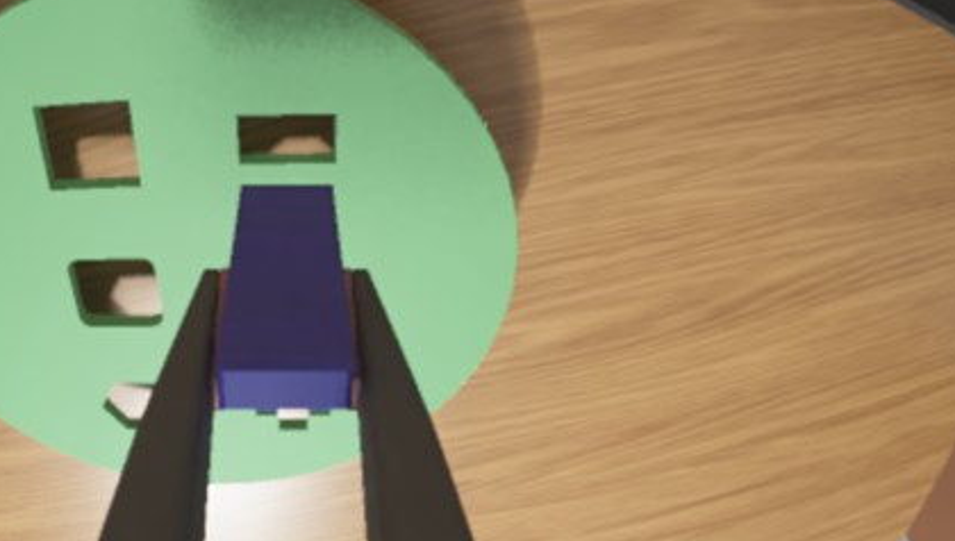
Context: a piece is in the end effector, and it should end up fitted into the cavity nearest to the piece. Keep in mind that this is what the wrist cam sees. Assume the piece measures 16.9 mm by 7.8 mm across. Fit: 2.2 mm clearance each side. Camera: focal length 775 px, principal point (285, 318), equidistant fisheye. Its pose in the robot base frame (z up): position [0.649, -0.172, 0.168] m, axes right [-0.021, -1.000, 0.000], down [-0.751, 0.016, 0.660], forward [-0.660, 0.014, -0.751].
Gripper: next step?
Swing the piece's tail end 9° farther from the camera, pivoting on its tip. Then push it straight in.
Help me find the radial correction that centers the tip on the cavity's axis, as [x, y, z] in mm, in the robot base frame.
[-0.9, 0.0, 0.0]
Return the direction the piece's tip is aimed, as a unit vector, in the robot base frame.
[-0.15, 0.00, -0.99]
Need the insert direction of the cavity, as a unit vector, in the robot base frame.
[0.00, 0.00, -1.00]
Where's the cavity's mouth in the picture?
(287, 139)
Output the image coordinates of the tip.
(286, 201)
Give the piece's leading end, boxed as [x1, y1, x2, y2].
[246, 186, 327, 215]
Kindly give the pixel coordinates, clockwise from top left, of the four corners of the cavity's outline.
(235, 115), (337, 113), (336, 163), (238, 165)
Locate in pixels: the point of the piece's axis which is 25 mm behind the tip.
(286, 266)
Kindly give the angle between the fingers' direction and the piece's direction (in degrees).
10
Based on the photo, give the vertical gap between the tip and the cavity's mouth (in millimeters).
25.9
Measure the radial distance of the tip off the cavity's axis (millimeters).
0.9
